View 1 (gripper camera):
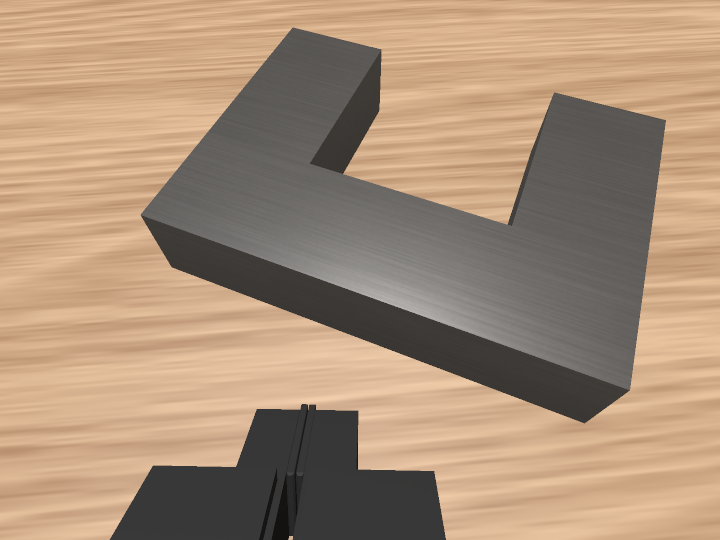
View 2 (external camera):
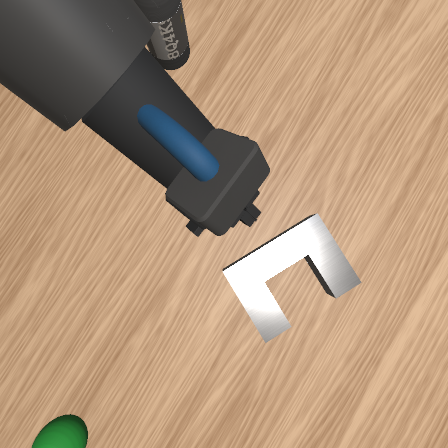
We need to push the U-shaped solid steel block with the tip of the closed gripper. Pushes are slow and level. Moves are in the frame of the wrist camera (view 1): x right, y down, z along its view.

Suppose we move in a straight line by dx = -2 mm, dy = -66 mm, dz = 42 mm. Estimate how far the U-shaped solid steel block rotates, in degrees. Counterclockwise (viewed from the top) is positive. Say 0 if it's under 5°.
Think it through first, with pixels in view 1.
The push goes from (309, 431) to (318, 130).
In view 1, it goes mostly up.
The center of mass is at (408, 211). Projected to the push's height, it's at (409, 198).
The push's line passes left of the center of mass.
Pushing up, left of the center of mass, turns it clockwise.
Answer: -35
